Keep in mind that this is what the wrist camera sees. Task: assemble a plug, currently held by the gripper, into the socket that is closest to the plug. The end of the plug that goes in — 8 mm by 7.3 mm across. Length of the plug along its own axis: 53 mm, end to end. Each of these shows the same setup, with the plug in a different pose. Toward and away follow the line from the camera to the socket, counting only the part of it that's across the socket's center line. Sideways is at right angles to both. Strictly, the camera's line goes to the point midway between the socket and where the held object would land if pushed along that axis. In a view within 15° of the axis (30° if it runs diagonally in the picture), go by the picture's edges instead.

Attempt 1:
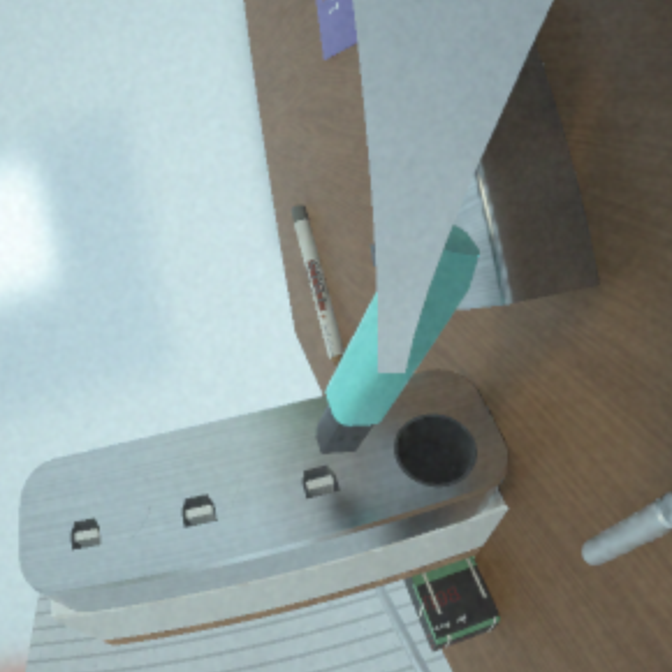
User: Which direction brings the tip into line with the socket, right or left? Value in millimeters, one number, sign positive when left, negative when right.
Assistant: +3.9
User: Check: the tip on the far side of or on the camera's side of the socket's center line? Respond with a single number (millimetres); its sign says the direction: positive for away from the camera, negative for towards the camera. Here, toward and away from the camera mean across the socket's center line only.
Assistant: +0.9
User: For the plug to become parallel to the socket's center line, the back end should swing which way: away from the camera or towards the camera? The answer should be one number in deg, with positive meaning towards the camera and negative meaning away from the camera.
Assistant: +3
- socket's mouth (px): (319,481)
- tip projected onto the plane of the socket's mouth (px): (335,476)
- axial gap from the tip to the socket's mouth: 18.1 mm

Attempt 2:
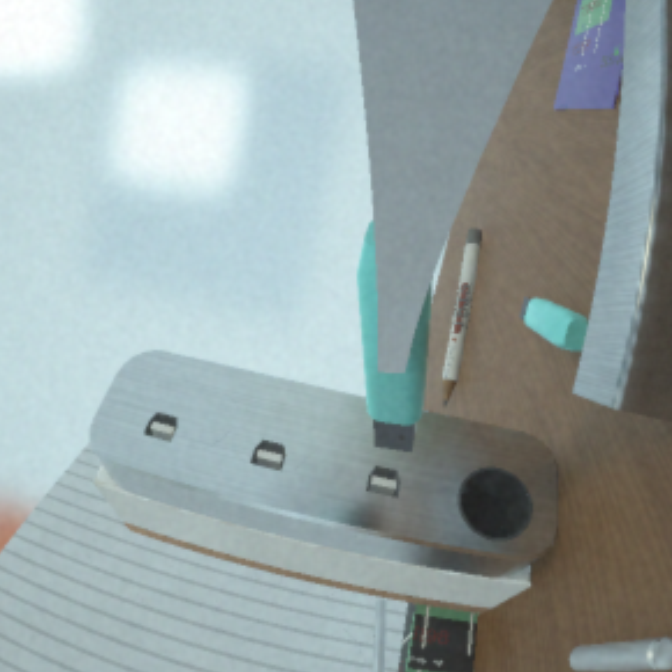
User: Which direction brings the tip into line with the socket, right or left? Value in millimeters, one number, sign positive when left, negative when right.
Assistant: -1.3
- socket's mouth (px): (384,481)
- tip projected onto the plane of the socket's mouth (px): (379,480)
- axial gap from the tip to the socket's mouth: 23.1 mm

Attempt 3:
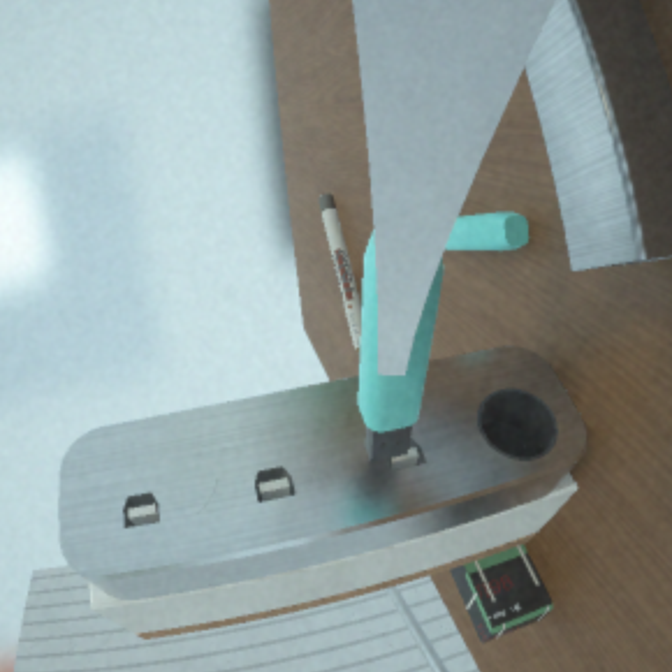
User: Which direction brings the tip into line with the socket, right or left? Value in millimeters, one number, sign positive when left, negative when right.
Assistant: -4.8
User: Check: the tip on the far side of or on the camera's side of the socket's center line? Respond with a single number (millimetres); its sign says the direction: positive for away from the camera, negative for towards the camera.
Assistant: -3.0
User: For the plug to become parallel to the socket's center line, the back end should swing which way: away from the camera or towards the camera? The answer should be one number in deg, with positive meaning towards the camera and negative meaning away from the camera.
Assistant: +4
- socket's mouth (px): (404,453)
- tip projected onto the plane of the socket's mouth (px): (381,459)
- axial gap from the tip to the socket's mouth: 6.5 mm

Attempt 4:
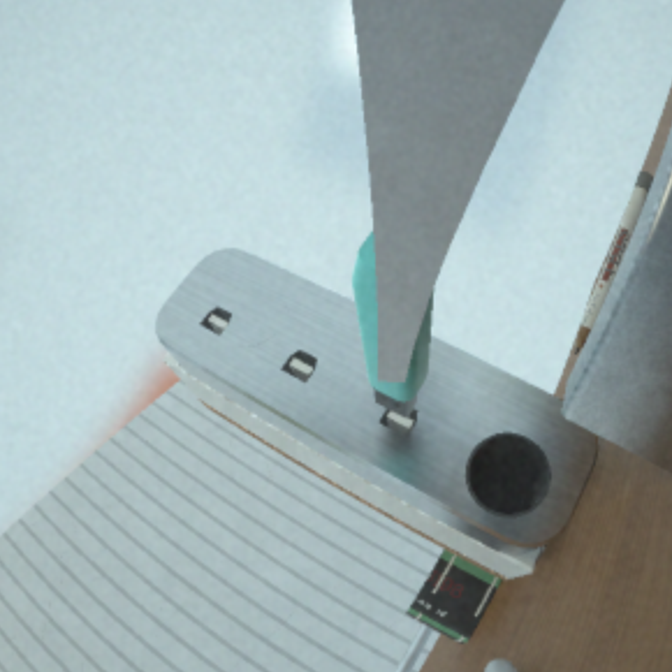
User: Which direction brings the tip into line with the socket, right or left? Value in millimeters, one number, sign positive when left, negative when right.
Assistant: 0.0
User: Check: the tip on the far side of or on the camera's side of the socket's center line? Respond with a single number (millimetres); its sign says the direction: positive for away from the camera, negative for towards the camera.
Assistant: 0.0
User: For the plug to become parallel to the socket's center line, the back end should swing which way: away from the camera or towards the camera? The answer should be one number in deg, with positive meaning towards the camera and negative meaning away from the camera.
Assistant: 0
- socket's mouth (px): (400,417)
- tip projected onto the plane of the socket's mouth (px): (400,417)
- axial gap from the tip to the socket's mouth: 12.6 mm

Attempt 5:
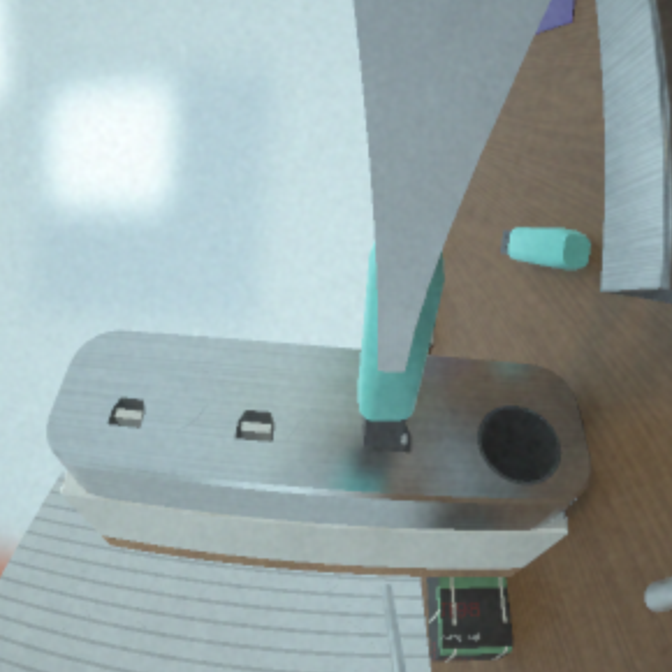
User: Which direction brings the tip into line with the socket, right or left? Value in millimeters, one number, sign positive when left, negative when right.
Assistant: -2.9
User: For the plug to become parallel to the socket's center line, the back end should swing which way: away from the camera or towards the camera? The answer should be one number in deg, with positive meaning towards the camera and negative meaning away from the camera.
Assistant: 0
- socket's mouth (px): (392,436)
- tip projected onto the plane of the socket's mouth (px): (379,435)
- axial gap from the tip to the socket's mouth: 1.5 mm
